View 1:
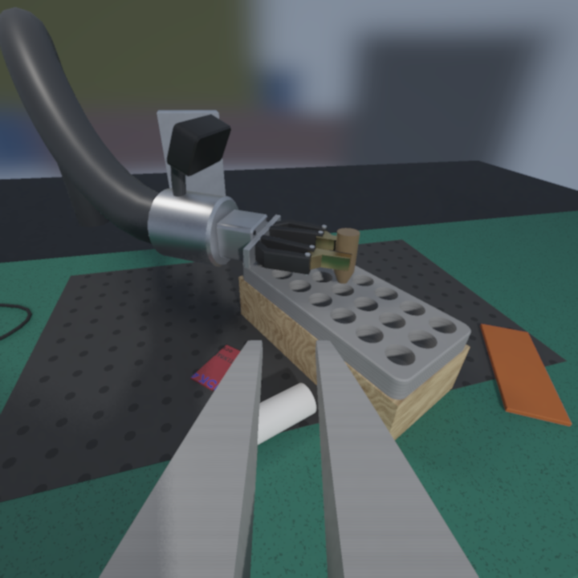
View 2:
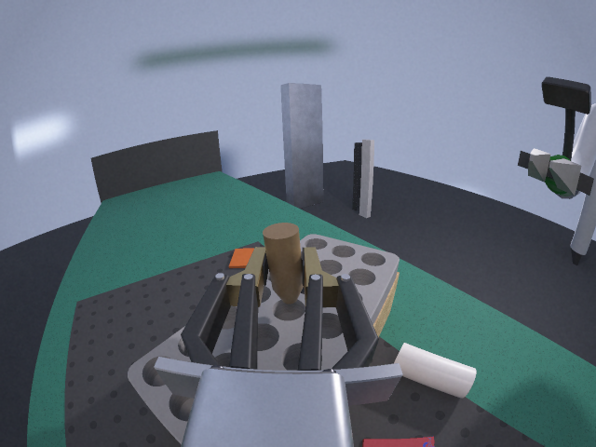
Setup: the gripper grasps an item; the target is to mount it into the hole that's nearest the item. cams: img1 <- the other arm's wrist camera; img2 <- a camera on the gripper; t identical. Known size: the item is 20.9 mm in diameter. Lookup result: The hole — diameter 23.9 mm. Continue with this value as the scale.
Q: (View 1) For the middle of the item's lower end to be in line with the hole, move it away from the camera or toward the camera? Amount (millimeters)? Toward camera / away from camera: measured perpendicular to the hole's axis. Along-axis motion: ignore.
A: Away, 1.3 mm

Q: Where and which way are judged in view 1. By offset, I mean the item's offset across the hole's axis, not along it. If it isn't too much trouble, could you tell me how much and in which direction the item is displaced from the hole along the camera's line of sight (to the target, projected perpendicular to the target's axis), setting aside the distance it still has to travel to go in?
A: 1.3 mm toward the camera

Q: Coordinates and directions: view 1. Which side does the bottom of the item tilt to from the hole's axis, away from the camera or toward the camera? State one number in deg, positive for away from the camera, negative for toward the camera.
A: -3

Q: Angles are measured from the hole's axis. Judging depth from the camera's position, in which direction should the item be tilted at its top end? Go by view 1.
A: Toward the camera's position
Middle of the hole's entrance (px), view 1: (342, 289)
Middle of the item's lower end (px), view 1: (342, 281)
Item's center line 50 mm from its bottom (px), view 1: (348, 234)
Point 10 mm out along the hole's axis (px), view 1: (343, 281)
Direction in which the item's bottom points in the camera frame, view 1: [-0.03, 0.86, 0.51]
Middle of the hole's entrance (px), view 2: (288, 308)
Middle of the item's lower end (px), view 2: (289, 298)
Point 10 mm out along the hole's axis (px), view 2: (287, 298)
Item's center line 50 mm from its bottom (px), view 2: (281, 234)
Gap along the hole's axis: 10.7 mm
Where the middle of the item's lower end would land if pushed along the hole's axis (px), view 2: (290, 309)
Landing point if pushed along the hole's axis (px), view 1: (341, 290)
